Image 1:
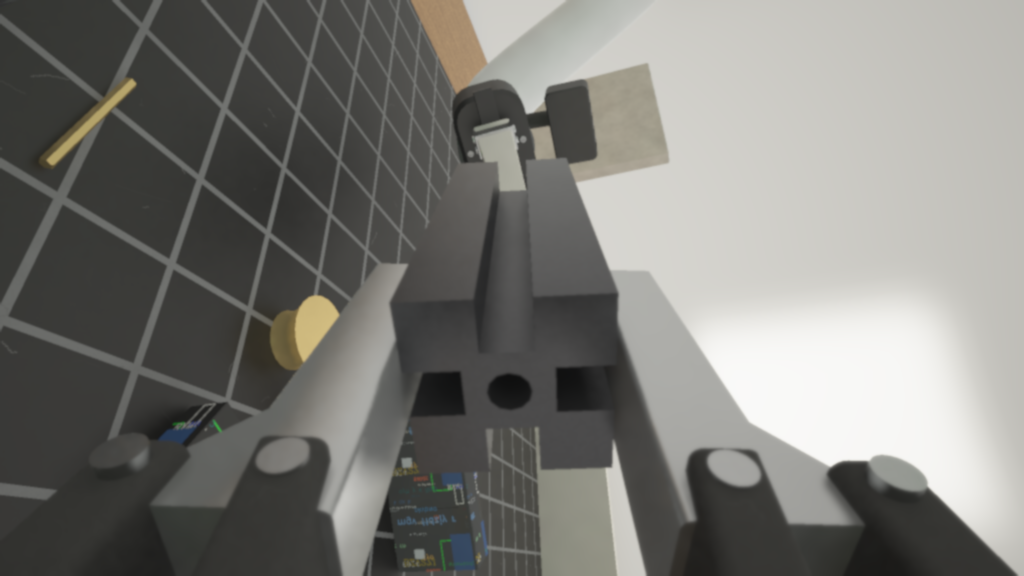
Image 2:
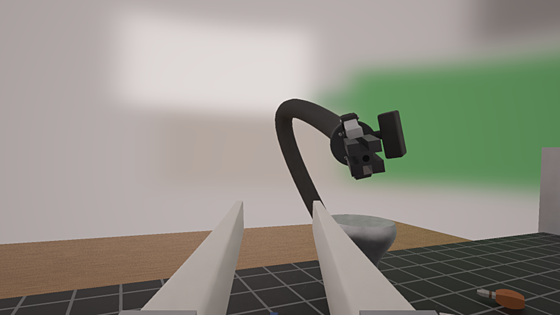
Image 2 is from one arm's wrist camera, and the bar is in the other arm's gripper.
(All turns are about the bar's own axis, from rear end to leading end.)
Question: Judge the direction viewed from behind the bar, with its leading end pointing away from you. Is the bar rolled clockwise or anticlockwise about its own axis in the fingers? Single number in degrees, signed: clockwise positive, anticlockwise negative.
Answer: -4.6
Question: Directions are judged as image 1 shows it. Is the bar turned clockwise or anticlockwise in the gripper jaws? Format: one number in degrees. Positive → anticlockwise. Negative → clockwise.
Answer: 4.6
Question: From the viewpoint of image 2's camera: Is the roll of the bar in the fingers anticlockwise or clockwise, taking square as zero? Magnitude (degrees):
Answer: 4.6 deg clockwise
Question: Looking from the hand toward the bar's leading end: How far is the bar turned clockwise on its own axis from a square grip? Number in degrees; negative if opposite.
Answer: -4.6
